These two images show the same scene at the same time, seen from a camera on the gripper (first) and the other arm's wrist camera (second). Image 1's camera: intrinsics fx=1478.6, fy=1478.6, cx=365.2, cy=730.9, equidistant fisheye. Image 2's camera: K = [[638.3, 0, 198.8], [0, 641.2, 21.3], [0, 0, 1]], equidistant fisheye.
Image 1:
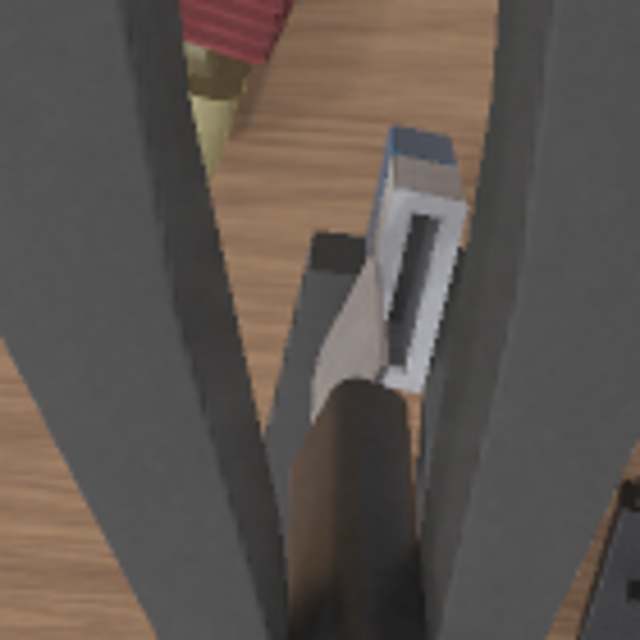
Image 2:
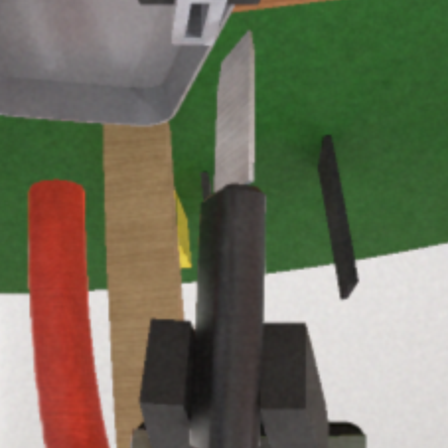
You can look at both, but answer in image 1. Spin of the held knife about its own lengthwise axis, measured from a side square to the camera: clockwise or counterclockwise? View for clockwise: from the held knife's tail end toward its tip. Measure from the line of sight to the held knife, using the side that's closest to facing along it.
Clockwise
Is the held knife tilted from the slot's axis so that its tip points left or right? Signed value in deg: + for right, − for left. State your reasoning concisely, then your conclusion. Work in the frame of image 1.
Tip at (345, 305)
50 mm back along its center line: (349, 469)
If it were straight, that would be at (341, 423)
The difference has a component of 6.2 px right
At about 7.12 px/mm, that's 6.2 / 7.12 = 0.9 mm
Its tail end leans asin(0.9 / 50) = 1° that way, so its tip points left
So: -1
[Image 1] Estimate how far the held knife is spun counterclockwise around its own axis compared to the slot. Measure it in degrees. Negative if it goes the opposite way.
-13
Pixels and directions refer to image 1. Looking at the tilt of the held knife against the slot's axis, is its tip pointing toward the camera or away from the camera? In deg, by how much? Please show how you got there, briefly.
If it were straight, the held knife would be seen about 19° from end-on
It's seen about 28° from end-on
Its tail end leans 28 - 19 = 9° away from the camera, so its tip points toward the camera
So: 9 degrees toward
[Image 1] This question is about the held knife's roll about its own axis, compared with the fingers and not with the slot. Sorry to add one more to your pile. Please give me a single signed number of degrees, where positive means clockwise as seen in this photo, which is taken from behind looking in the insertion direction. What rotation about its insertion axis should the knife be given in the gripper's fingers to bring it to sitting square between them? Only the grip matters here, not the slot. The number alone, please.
-25
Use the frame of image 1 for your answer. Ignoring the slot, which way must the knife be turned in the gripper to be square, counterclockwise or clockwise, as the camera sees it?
It must be turned counterclockwise in the gripper.
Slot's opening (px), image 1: (409, 293)
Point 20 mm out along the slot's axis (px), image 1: (412, 332)
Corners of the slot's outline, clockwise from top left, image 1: (412, 213), (441, 219), (405, 369), (377, 364)
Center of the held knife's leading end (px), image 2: (235, 47)
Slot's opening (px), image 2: (196, 23)
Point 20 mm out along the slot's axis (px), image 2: (196, 92)
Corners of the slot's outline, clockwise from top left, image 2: (191, 3), (210, 4), (201, 40), (184, 40)
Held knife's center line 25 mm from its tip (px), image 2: (233, 133)
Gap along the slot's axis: 7.3 mm
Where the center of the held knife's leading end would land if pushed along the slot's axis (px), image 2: (235, 22)
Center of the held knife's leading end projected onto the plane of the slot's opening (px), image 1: (346, 292)
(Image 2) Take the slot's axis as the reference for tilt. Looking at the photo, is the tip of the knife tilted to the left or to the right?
To the right.
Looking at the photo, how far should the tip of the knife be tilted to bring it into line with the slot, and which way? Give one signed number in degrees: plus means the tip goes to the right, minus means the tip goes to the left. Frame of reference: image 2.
-2°
